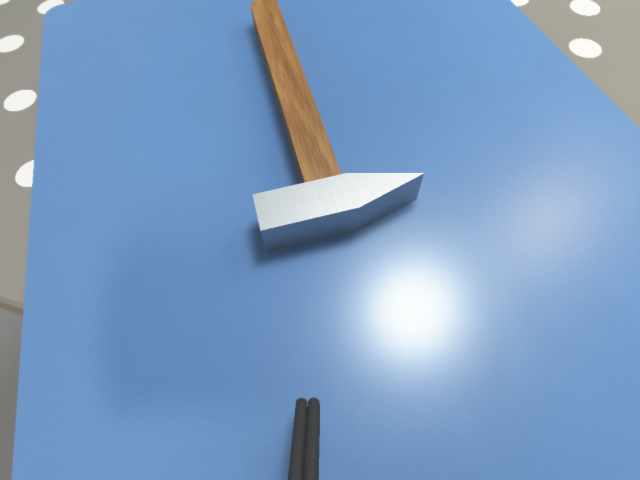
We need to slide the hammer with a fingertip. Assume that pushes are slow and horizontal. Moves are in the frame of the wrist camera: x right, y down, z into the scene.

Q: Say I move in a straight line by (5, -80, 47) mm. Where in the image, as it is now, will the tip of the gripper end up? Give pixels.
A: (321, 202)

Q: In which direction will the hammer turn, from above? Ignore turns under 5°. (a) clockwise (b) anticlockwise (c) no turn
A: c

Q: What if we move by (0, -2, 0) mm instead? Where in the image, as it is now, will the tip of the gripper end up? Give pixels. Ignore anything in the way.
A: (308, 400)
